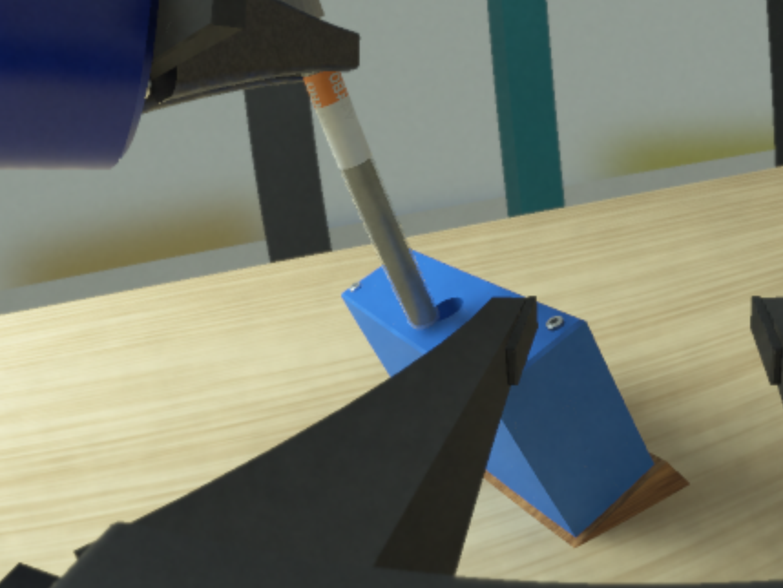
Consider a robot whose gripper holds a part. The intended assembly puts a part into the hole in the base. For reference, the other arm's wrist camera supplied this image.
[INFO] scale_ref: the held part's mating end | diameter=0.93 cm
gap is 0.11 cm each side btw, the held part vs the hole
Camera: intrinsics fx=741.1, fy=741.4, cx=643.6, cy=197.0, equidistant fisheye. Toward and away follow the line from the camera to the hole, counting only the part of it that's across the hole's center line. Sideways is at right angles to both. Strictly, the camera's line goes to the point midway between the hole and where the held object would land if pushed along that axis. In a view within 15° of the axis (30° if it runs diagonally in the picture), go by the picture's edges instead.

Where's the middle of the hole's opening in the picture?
(445, 308)

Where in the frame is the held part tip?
(425, 320)

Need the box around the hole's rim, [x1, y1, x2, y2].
[428, 297, 463, 321]

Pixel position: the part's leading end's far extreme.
(422, 314)

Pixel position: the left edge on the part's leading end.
(412, 326)

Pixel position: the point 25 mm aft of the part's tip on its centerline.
(391, 246)

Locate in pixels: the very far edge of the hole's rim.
(441, 301)

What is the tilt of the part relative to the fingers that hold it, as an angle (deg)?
61.8°

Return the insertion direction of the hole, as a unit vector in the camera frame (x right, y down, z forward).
[0.32, 0.85, 0.41]

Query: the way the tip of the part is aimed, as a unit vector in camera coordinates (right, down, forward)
[0.24, 0.87, 0.43]

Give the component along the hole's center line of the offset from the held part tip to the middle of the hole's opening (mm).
2 mm

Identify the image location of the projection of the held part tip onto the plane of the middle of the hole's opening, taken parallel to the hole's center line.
(428, 325)

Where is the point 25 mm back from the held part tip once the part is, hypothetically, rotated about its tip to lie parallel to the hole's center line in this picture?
(385, 247)

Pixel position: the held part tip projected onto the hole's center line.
(443, 303)

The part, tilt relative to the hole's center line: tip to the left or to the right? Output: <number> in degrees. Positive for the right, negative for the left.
-4.0

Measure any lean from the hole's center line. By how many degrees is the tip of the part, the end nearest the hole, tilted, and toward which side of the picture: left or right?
4.0° to the left

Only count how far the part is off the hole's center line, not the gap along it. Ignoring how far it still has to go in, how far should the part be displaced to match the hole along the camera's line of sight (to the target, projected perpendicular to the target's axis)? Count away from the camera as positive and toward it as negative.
+4 mm

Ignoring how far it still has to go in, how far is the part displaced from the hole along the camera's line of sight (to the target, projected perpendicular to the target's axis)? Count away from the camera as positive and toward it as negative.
-4 mm

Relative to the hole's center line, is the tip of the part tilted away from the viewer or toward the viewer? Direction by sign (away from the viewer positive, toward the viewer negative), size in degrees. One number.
+3.0

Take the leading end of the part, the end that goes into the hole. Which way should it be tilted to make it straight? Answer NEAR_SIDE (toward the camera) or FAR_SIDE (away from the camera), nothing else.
NEAR_SIDE
